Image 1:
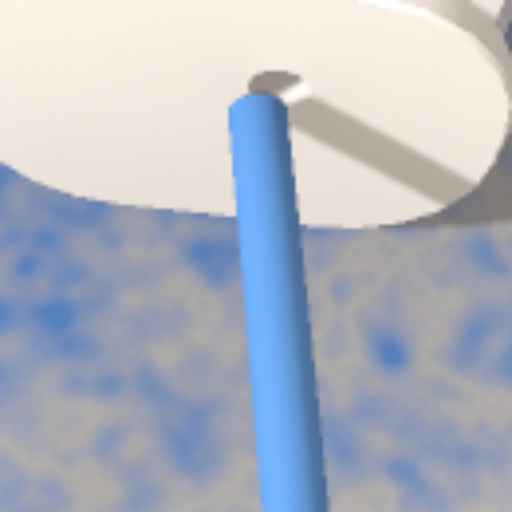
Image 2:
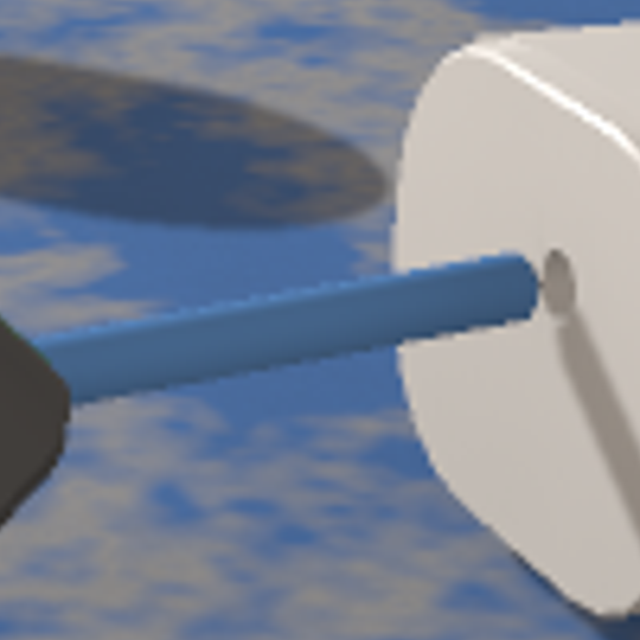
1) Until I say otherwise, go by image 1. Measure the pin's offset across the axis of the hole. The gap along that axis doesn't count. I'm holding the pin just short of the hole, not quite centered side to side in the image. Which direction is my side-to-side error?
Leftward.
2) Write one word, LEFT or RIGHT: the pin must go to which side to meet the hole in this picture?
RIGHT
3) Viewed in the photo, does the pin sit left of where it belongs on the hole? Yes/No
Yes
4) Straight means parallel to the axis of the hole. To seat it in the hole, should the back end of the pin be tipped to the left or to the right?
left
